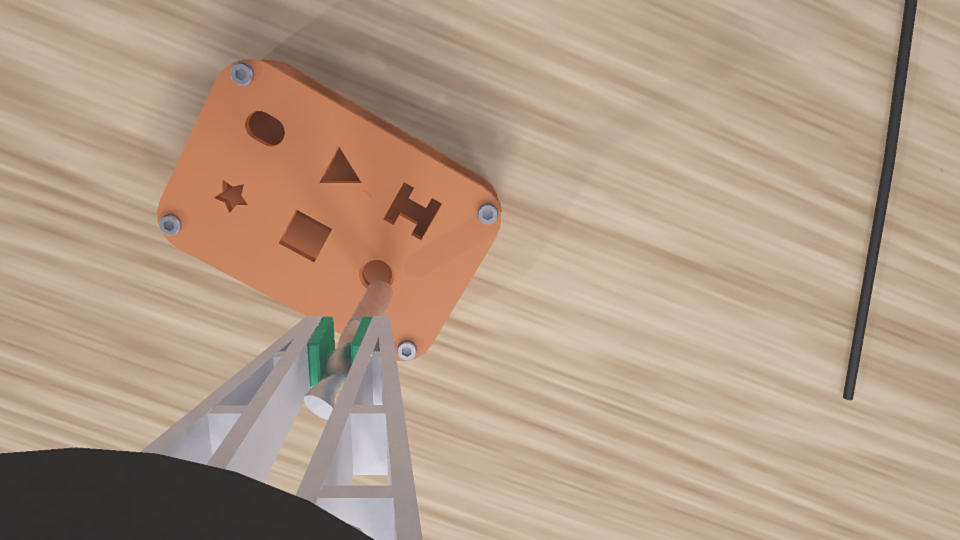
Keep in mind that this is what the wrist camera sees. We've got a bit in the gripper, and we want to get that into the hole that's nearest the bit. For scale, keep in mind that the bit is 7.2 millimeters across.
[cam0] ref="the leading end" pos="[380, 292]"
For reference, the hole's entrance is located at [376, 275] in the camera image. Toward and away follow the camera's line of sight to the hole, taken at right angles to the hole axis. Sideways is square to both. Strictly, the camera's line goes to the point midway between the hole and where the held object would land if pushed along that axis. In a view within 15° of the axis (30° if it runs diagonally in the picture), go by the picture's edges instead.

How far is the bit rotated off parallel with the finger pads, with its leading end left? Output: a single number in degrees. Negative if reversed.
-2
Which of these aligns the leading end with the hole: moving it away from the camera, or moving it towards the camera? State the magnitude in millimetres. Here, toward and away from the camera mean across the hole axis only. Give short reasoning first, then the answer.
Leading end at [380, 292], hole at [376, 275]
Gap along the axis ≈ 6.2 mm
Pushed straight in, it lands at [383, 285]
Its miss has a component of 7.2 px away from the camera
Scale that way ≈ 3.37 px/mm
Offset = 7.2 / 3.37 = 2.1 mm
Answer: towards, 2.1 mm
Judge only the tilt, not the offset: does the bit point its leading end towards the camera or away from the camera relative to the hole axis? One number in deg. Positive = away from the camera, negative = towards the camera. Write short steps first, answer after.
If it were straight, the bit would be seen about 19° from end-on
It's seen about 20° from end-on
Its back end leans 20 - 19 = 1° away from the camera, so its leading end points towards the camera
Answer: -1
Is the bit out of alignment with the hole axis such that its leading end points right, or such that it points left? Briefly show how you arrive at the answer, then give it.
Leading end at [380, 292]
50 mm back along its center line: [343, 363]
If it were straight, that would be at [350, 363]
The difference has a component of 6.5 px left
At about 4.79 px/mm, that's 6.5 / 4.79 = 1.4 mm
Its back end leans asin(1.4 / 50) = 2° that way, so its leading end points right
Answer: right
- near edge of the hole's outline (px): [382, 261]
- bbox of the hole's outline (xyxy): [361, 260, 391, 289]
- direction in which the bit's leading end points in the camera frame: [0.03, -0.27, 0.96]
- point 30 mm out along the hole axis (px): [360, 309]
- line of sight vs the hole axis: 18°
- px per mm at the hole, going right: 3.6
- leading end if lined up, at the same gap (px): [373, 281]
